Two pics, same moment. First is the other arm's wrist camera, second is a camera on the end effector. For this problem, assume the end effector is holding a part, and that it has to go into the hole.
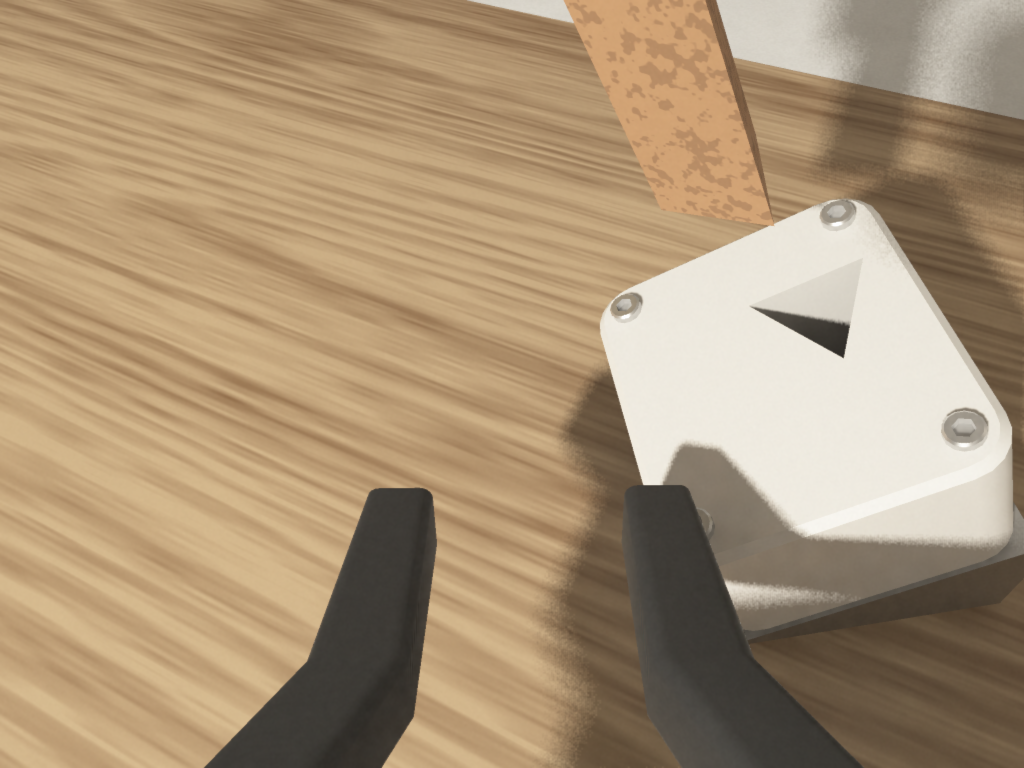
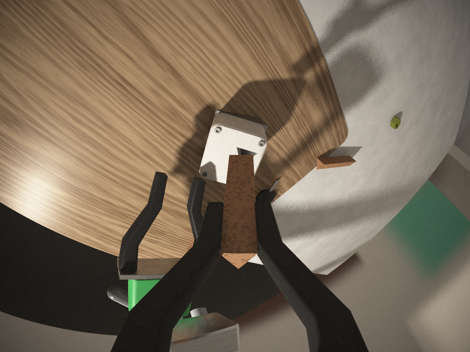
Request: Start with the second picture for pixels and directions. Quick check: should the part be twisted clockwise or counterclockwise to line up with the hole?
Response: clockwise
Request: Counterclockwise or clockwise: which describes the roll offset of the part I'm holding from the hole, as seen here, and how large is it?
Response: Counterclockwise, 19°.
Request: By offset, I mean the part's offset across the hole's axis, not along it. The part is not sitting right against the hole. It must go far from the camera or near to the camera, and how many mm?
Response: Far from the camera, by 8 mm.
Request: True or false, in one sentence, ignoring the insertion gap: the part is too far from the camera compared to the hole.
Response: False, it is not too far from the camera.
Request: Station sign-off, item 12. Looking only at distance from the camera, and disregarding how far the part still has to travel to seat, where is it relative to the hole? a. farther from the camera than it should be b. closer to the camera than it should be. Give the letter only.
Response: b
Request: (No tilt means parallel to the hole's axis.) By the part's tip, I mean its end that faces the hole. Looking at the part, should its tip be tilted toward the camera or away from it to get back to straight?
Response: away
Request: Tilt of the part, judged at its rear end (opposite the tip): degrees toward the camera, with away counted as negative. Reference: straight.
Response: -4°
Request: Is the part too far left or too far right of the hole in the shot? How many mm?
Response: Left, 3 mm
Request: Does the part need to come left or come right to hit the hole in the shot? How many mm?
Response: Right, 3 mm
